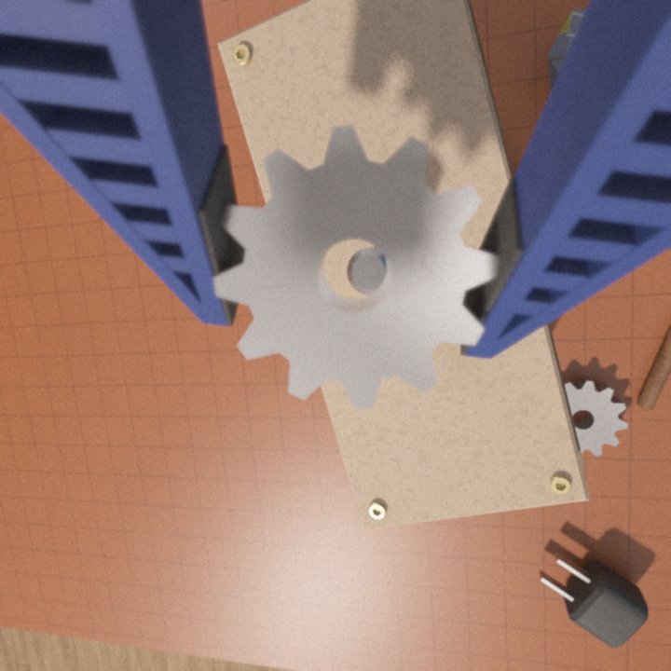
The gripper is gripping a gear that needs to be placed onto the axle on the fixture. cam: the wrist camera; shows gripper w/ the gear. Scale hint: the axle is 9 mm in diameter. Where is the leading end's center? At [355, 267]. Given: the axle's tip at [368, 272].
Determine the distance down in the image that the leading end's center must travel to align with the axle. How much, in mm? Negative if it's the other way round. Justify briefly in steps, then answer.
Leading end at [355, 267], axle at [368, 272]
Gap along the axis ≈ 18.7 mm
Pushed straight on, it lands at [377, 262]
Its miss has a component of 10.2 px up in the image
Scale that way ≈ 5.43 px/mm
Offset = 10.2 / 5.43 = 1.9 mm
=> 1.9
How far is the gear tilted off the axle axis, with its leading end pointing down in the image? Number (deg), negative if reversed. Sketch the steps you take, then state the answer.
Leading end at [355, 267]
10 mm back along its center line: [354, 276]
If it were straight, that would be at [338, 272]
The difference has a component of 4.0 px down in the image
At about 7.78 px/mm, that's 4.0 / 7.78 = 0.5 mm
Its tail end leans asin(0.5 / 10) = 3° that way, so its leading end points up in the image
=> -3
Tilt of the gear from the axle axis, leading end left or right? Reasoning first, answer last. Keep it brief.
Leading end at [355, 267]
10 mm back along its center line: [354, 276]
If it were straight, that would be at [338, 272]
The difference has a component of 15.6 px right
At about 7.53 px/mm, that's 15.6 / 7.53 = 2.1 mm
Its tail end leans asin(2.1 / 10) = 12° that way, so its leading end points left
=> left
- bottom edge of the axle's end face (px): [368, 289]
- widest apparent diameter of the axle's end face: 34 px
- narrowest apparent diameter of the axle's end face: 33 px
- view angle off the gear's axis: 6°
